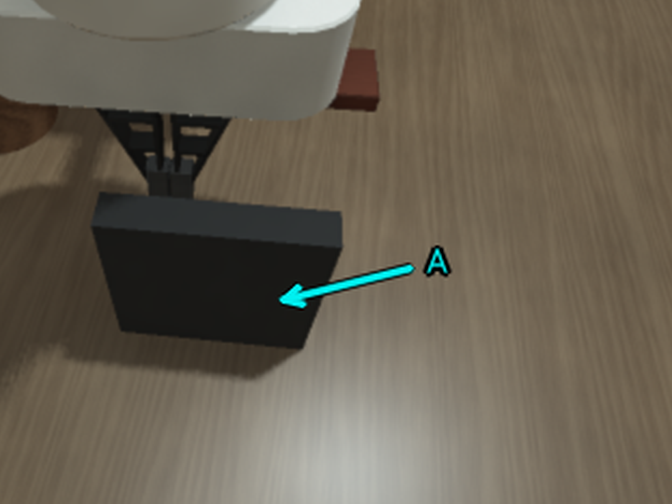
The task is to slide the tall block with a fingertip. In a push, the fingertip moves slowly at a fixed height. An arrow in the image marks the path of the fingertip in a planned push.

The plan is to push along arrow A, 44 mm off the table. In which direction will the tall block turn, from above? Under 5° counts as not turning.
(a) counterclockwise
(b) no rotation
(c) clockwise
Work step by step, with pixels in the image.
The push goes from (409, 268) to (283, 299).
In the image, it goes mostly left.
The center of mass is at (214, 280). Projected to the push's height, it's at (214, 265).
The push's line passes below the center of mass.
Pushing left, below the center of mass, turns it clockwise.
Answer: c
